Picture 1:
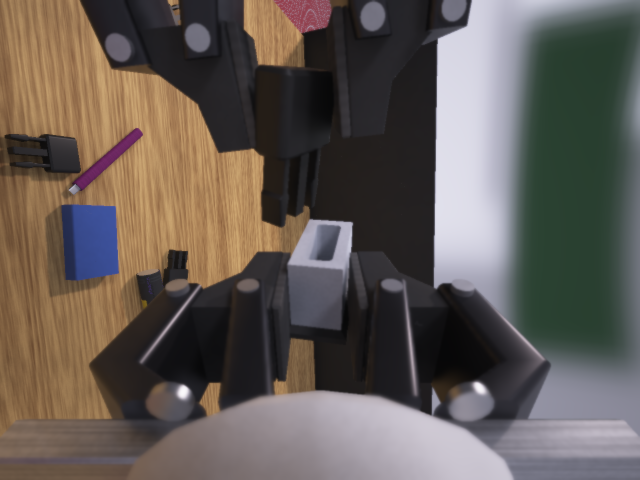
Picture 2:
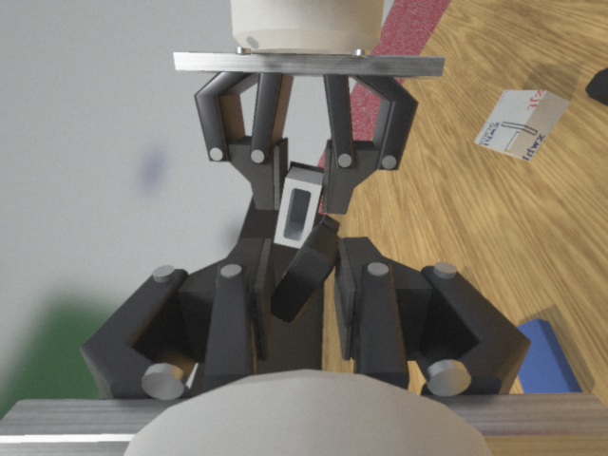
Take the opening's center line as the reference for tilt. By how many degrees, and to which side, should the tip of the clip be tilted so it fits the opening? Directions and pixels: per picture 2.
7.4° to the left

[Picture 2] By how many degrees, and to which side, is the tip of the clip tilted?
7.4° to the right

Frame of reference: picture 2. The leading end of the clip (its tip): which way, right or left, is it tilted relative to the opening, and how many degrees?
Right, 7.4°

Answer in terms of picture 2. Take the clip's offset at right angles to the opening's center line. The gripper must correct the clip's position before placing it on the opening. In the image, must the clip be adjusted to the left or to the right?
To the left

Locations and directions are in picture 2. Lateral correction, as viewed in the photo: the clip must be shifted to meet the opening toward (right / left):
Left

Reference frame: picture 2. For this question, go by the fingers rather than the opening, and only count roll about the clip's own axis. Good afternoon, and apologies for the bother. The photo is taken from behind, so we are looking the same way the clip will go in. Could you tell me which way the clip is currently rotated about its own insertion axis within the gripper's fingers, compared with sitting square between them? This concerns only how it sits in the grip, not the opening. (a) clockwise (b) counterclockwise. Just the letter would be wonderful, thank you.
a

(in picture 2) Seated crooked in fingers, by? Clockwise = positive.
+30.3°

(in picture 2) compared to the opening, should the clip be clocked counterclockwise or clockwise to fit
counterclockwise

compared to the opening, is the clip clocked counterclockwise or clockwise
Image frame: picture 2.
clockwise

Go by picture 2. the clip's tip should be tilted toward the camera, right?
yes

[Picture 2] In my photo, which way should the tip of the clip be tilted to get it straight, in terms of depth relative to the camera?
Toward the camera

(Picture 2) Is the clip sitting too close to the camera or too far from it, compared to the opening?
Too far

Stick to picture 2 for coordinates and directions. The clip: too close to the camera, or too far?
Too far
